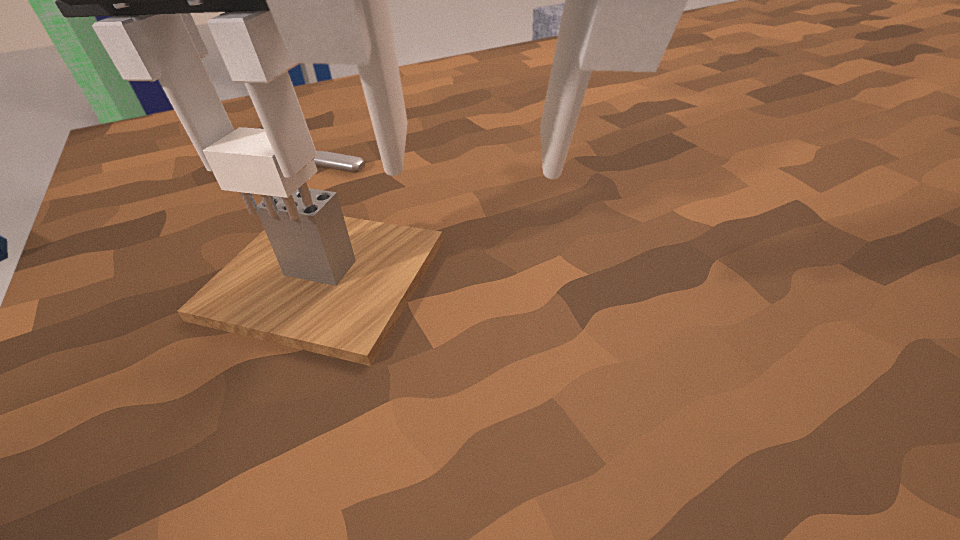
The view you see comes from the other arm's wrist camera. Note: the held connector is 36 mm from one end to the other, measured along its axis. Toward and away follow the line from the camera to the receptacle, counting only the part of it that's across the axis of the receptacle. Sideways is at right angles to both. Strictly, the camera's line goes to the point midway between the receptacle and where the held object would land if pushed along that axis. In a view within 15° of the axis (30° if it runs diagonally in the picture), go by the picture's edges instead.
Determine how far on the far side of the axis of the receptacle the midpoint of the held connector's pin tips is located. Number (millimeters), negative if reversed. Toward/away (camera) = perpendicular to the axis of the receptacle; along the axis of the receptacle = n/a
-7.6

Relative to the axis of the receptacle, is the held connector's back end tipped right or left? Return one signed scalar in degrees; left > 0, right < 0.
1
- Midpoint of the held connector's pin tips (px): [281, 207]
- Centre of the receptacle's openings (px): [296, 199]
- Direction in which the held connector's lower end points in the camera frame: [0.07, 0.76, 0.64]
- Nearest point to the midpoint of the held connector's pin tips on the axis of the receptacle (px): [295, 196]
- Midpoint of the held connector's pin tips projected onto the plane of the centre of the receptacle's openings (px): [282, 211]
